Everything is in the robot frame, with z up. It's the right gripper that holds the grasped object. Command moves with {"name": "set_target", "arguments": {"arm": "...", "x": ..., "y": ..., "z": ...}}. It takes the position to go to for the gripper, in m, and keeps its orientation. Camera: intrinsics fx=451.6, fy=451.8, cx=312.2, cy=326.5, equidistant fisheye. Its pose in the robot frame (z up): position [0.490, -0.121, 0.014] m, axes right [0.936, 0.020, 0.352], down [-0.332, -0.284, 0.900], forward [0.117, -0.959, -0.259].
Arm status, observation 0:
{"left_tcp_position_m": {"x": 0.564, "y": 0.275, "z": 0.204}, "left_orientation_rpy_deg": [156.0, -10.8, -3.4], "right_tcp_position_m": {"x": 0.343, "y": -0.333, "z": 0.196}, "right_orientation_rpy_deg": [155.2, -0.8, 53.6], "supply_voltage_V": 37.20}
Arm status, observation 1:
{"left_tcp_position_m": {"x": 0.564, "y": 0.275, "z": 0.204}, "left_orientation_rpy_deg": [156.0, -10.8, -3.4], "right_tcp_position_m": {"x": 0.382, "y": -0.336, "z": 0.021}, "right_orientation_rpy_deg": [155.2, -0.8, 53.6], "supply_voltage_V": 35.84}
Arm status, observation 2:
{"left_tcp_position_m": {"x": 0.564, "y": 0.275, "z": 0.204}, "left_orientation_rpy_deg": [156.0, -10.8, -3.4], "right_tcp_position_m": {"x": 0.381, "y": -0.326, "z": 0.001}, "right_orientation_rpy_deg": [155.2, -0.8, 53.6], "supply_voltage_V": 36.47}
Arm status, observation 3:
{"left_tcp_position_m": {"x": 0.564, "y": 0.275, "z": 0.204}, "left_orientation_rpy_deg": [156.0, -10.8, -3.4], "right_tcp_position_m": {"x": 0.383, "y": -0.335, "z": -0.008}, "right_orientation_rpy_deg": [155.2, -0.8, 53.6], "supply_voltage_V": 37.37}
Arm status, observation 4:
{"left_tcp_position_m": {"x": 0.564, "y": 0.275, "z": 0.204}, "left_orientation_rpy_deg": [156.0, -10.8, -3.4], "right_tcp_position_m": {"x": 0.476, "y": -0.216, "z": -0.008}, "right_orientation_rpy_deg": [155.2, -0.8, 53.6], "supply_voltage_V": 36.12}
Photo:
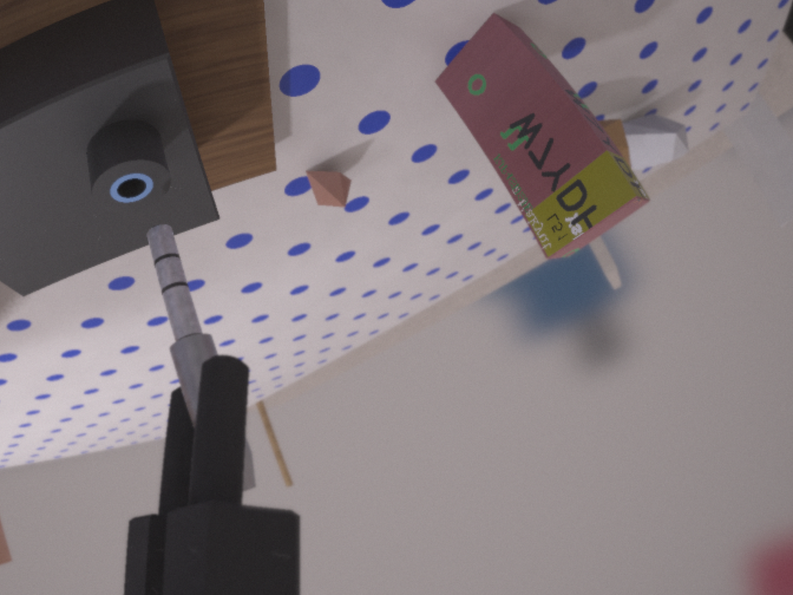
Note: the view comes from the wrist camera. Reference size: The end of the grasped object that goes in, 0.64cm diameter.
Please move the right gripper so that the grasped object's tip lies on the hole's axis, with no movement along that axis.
{"name": "set_target", "arguments": {"arm": "right", "x": 0.474, "y": -0.206, "z": -0.008}}
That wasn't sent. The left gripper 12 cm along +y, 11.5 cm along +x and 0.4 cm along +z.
{"name": "set_target", "arguments": {"arm": "left", "x": 0.679, "y": 0.395, "z": 0.208}}
